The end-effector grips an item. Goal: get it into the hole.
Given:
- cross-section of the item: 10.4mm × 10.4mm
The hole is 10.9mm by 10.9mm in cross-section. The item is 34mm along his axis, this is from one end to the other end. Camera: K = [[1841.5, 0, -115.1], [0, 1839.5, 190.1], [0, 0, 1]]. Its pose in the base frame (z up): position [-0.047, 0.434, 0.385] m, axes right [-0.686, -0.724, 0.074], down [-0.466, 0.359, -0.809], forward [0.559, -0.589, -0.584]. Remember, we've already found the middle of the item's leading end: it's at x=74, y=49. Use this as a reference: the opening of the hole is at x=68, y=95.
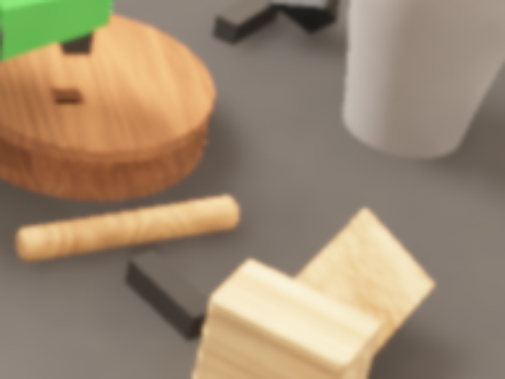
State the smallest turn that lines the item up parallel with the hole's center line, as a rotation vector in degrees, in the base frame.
[-2, -3, 0]
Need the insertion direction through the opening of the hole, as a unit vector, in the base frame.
[0.00, 0.00, -1.00]
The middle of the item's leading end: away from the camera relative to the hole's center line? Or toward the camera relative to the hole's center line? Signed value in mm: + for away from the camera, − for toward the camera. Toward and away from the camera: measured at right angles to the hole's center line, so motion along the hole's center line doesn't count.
-6.6
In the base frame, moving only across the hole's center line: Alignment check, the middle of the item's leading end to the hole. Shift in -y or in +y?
-y
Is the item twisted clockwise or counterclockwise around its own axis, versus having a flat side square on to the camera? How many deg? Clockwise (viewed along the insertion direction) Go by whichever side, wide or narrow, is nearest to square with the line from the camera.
Hard to tell from this view: probably between 10° clockwise and 31° counterclockwise. A closer look or another angle would help.
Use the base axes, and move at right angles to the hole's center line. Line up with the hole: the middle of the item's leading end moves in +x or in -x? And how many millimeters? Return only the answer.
+x, 3.8 mm
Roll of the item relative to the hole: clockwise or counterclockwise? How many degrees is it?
Can't tell exactly from this view: somewhere between 7° clockwise and 34° counterclockwise. A closer look or another angle would help.
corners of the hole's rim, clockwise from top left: x=51, y=87, x=79, y=87, x=85, y=103, x=56, y=103
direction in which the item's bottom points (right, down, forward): [-0.07, 0.84, 0.53]
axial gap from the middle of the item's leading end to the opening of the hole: 23.9 mm
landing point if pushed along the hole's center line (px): x=65, y=104
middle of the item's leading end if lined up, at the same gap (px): x=76, y=39
